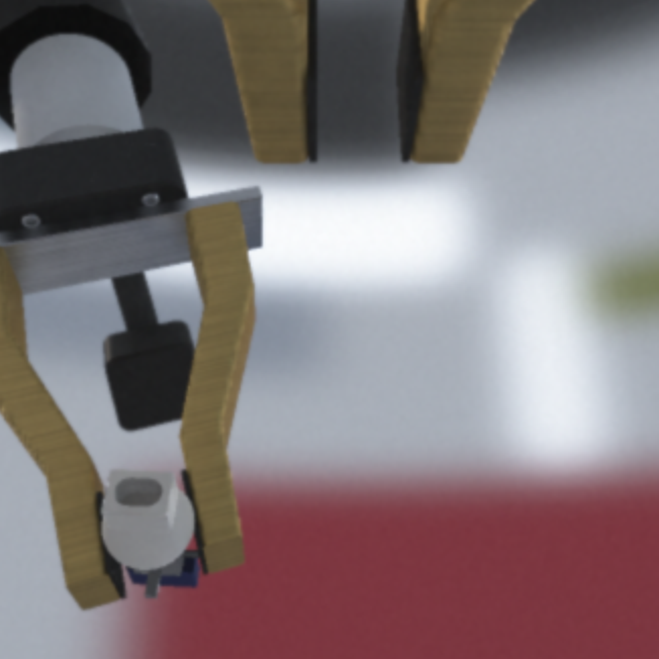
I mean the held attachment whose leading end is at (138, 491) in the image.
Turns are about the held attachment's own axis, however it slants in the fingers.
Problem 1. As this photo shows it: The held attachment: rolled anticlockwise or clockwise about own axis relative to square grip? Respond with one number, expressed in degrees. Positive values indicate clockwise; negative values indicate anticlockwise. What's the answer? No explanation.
+20
